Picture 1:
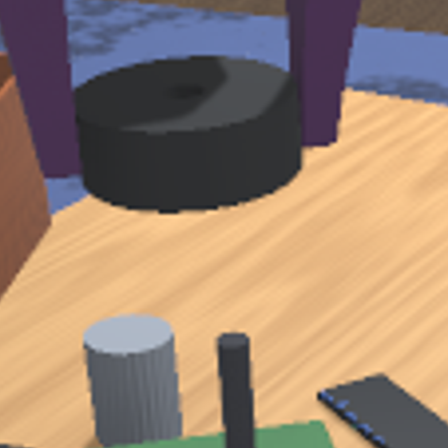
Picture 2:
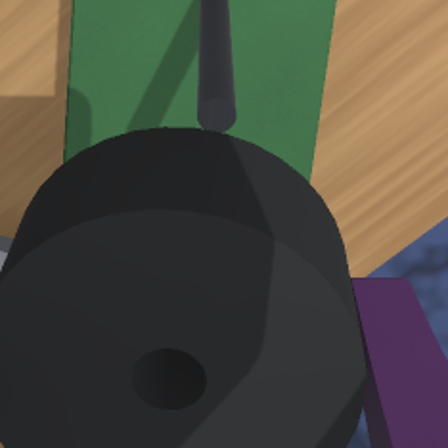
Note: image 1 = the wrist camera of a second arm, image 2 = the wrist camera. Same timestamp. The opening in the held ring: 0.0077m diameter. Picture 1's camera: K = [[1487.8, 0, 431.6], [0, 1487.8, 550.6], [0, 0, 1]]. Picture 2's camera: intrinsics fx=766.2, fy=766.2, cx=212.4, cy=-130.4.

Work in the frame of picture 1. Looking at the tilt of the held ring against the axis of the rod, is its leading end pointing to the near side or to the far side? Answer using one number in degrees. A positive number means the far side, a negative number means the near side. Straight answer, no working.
1
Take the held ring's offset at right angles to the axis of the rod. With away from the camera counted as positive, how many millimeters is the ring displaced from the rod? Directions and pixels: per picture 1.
-0.9 mm
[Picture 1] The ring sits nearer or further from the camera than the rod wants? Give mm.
Nearer, 0.9 mm.
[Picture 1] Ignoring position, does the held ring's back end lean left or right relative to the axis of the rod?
Left
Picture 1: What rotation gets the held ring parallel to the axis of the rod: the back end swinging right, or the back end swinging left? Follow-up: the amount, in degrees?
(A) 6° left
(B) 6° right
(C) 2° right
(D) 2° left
C
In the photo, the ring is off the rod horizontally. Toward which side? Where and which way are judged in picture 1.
The left side
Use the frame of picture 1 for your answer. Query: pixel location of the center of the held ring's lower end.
(193, 170)
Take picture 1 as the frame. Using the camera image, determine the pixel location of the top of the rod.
(232, 339)
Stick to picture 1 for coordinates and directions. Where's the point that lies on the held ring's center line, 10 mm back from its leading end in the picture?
(186, 115)
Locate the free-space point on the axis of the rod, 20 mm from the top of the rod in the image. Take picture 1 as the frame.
(225, 242)
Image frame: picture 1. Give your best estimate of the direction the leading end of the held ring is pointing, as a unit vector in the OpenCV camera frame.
[0.03, 0.81, 0.58]
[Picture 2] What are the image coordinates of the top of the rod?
(216, 115)
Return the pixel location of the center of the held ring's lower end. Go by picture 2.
(179, 273)
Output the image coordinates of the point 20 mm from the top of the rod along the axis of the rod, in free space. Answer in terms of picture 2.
(218, 195)
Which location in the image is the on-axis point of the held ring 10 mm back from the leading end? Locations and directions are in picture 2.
(172, 344)
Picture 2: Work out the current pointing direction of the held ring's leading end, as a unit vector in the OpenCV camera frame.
[0.04, -0.24, 0.97]
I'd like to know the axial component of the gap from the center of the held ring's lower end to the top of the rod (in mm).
34.6
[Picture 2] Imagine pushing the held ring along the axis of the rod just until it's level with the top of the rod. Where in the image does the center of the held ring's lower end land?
(187, 114)
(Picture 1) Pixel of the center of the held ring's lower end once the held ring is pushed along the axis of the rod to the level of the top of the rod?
(208, 343)
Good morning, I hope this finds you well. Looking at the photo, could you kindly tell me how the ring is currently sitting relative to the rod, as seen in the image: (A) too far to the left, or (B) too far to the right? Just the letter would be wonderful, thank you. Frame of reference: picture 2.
A
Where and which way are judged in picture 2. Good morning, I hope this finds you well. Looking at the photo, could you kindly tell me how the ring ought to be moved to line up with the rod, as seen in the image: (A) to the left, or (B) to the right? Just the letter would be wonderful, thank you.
B
